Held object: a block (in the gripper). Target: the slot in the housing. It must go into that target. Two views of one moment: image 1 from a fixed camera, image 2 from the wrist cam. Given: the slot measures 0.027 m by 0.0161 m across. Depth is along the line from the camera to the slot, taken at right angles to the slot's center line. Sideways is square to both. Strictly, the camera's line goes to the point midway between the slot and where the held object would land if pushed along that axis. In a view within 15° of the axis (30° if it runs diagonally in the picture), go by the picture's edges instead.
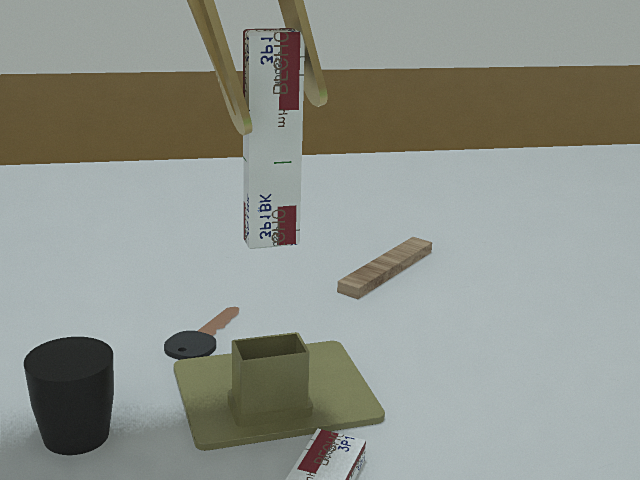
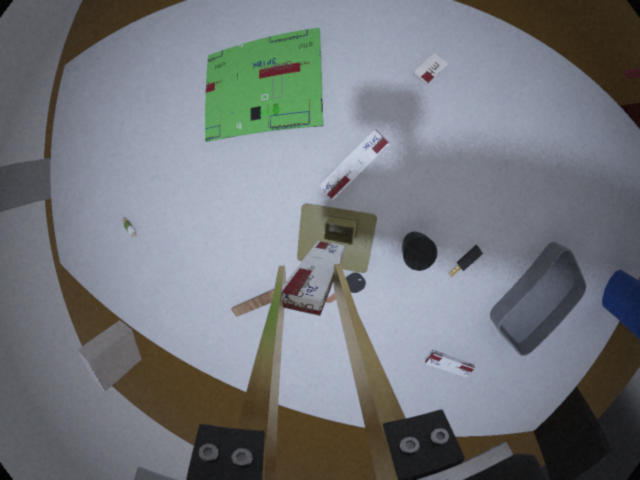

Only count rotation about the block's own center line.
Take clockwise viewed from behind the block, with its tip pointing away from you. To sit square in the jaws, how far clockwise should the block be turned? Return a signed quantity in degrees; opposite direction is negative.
-7
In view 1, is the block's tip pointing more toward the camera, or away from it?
away
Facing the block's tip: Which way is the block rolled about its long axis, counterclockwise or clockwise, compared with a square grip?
counterclockwise
